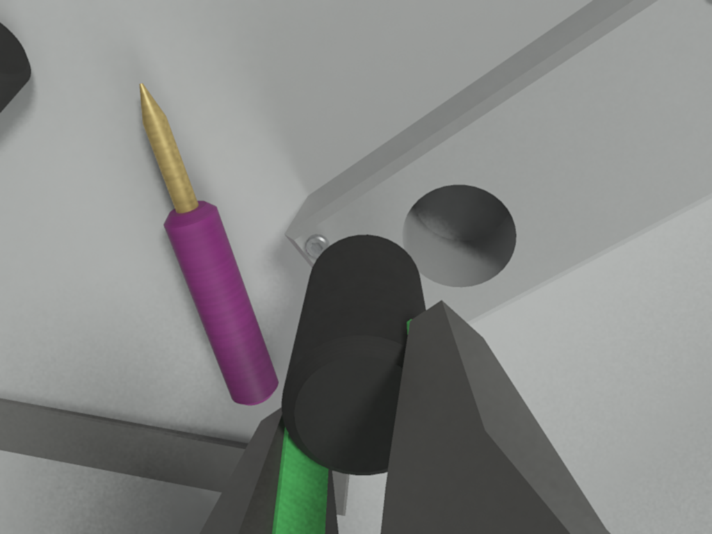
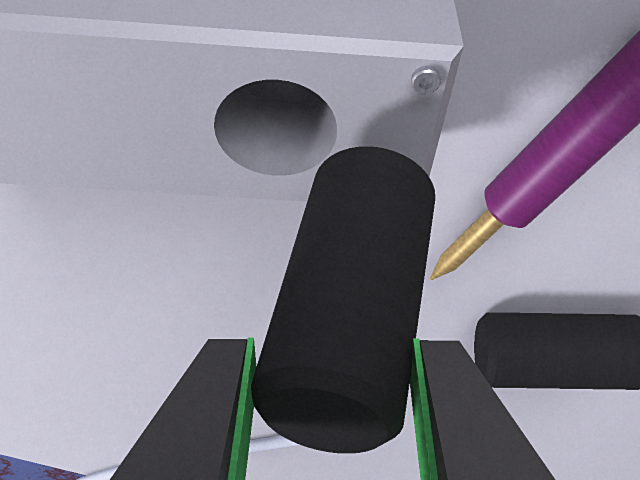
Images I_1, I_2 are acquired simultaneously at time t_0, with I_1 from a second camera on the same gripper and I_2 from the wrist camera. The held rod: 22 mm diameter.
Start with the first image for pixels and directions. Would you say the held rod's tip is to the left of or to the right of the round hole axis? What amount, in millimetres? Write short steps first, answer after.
Tip at [364, 284], round hole at [458, 237]
Gap along the axis ≈ 8.3 mm
Pushed straight in, it lands at [371, 265]
Its miss has a component of 79.5 px to the left
Scale that way ≈ 4.94 px/mm
Offset = 79.5 / 4.94 = 16.1 mm
So: 16.1 mm left

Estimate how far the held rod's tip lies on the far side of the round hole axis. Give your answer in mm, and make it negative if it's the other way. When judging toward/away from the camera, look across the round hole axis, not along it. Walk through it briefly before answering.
The first image: tip at [364, 284], round hole at [458, 237]
The second image: tip at [375, 186], round hole at [275, 130]
Let g be the gap along the axis, d the offset away from the first image's camera, and s the offset to the right in the first image
s ≈ -16.1 mm
In the first image it looks 10.8 mm out along the axis: 0.42 g + 0.9 d + 0.12 s = 10.8
In the second image it looks 8.2 mm out along the axis: 0.64 g - 0.55 d - 0.53 s = 8.2
Solving: g = 8.3 mm, d = 10.3 mm
So: 10.3

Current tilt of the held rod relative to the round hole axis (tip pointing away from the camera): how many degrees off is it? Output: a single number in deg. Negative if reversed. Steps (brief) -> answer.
If it were straight, the held rod would be seen about 30° from end-on
It's seen about 22° from end-on
Its rear end leans 30 - 22 = 8° nearer to the camera, so its tip points further from the camera
So: 8

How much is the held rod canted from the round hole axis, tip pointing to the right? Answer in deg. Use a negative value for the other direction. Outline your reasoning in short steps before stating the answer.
Tip at [364, 284]
30 mm back along its center line: [363, 355]
If it were straight, that would be at [335, 373]
The difference has a component of 23.4 px to the right
At about 6.3 px/mm, that's 23.4 / 6.3 = 3.7 mm
Its rear end leans asin(3.7 / 30) = 7° that way, so its tip points to the left
So: -7

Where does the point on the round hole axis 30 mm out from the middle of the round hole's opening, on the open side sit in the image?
[451, 315]

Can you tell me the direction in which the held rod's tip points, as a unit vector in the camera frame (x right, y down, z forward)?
[0.02, -0.35, 0.94]

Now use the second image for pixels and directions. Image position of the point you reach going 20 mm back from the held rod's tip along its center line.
[356, 270]

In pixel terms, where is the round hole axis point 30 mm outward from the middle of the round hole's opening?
[265, 256]

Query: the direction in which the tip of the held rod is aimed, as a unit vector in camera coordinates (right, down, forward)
[0.20, -0.74, 0.64]

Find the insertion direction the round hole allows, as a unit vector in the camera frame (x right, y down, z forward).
[0.01, -0.76, 0.65]

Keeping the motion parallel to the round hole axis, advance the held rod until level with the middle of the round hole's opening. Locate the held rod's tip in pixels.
[373, 155]
